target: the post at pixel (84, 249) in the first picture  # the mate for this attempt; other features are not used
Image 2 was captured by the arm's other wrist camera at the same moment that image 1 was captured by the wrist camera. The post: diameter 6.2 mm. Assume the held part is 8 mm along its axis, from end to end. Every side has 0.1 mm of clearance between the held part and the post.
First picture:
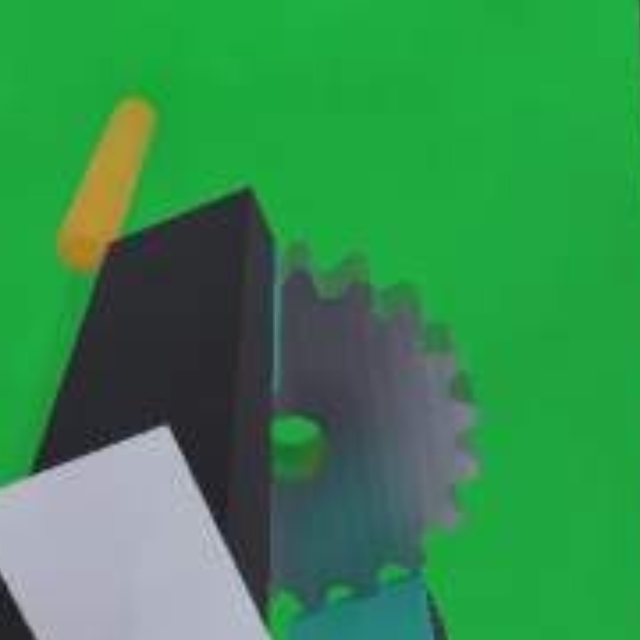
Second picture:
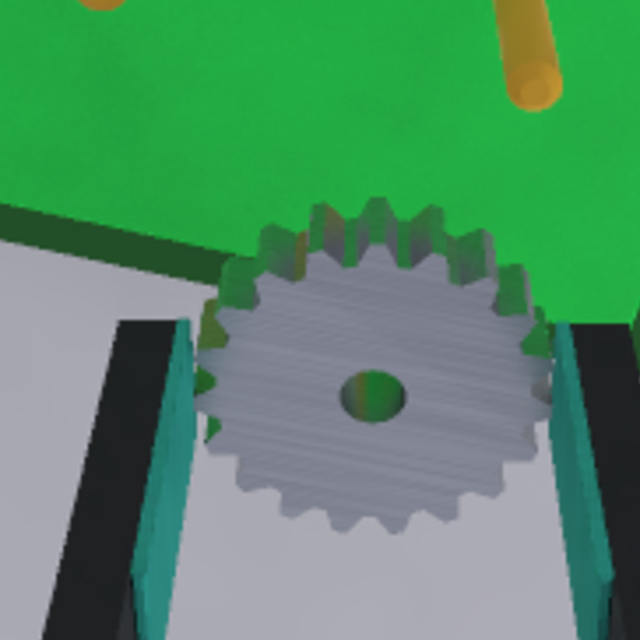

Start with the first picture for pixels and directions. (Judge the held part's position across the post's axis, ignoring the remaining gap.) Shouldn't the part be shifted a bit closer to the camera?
Yes
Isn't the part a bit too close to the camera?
No
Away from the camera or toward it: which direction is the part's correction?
Toward the camera.
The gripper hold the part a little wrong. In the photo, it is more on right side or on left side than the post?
Right side
